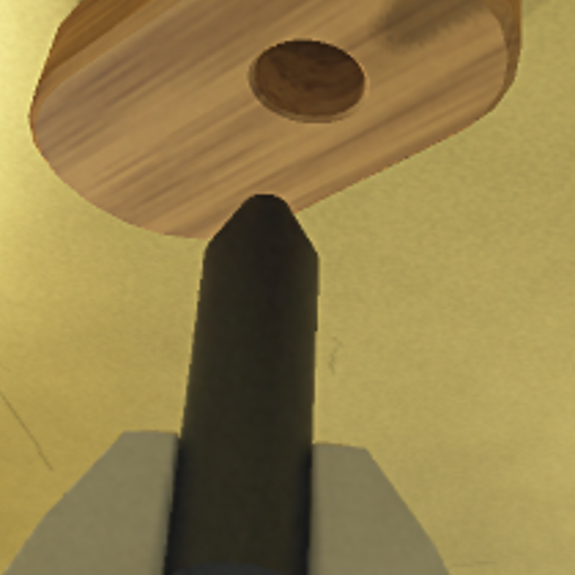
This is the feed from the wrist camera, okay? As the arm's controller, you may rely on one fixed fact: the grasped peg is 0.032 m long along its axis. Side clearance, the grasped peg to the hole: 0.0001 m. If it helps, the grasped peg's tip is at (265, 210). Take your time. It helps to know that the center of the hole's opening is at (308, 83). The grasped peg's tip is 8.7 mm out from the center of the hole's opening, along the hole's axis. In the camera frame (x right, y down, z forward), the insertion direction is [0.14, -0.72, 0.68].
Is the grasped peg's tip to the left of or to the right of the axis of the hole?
Left
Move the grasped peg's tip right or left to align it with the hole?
Right
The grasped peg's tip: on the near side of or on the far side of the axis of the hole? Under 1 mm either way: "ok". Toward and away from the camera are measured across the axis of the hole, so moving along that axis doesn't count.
Far side
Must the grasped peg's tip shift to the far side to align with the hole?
No
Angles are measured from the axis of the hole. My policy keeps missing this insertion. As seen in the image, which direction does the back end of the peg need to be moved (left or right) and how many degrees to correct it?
Left, 4 degrees
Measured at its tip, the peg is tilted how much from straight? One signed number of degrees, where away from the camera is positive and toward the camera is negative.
+6°
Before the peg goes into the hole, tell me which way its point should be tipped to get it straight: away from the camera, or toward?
Toward
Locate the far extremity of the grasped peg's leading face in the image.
(263, 226)
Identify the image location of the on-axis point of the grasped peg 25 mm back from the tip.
(242, 490)
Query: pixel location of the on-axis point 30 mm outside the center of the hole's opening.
(252, 417)
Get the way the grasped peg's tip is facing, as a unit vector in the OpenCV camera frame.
[0.06, -0.65, 0.75]
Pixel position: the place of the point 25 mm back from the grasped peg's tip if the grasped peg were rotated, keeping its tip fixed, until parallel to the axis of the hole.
(211, 506)
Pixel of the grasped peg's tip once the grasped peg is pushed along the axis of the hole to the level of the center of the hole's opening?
(280, 129)
